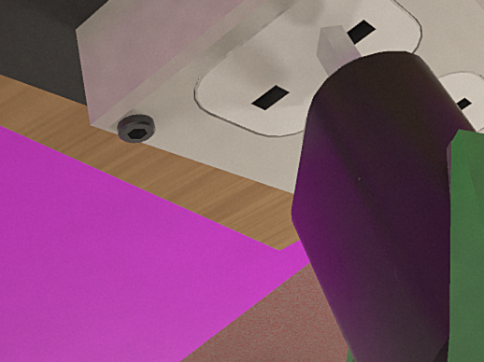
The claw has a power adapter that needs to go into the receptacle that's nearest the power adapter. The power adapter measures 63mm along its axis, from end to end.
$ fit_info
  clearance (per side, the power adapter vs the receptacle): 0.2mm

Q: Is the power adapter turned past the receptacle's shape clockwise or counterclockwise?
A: counterclockwise
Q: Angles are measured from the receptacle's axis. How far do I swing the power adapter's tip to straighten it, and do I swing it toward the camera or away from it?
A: 7°, toward the camera
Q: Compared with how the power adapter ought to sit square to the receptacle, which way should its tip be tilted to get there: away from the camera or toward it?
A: Toward it
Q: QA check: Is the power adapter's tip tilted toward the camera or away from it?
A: The tip is tilted 7° away from the camera.
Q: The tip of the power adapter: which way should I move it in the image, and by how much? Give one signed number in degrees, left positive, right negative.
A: -6°
